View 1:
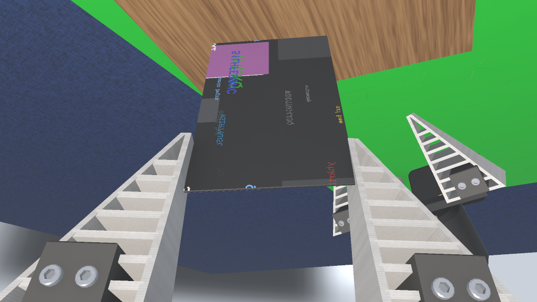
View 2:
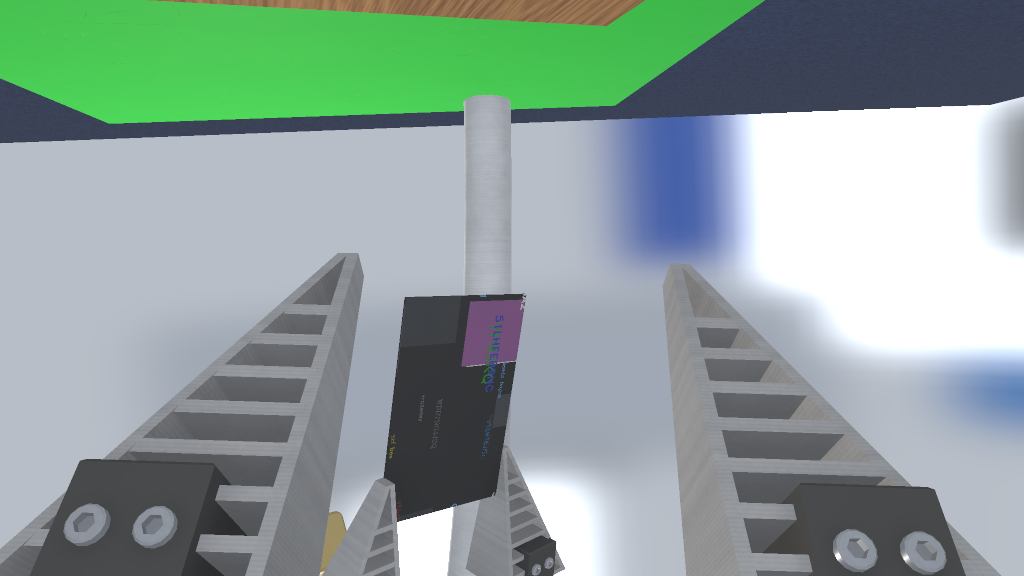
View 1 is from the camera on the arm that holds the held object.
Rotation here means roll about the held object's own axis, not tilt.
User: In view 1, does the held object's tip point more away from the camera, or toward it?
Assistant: away
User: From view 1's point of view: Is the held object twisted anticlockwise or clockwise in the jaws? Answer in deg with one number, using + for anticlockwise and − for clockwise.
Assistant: 6
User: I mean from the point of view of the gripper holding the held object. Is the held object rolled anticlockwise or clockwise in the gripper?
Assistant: anticlockwise
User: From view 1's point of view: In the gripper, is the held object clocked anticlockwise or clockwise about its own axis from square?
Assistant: anticlockwise
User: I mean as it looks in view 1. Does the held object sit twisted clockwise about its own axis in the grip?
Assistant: no
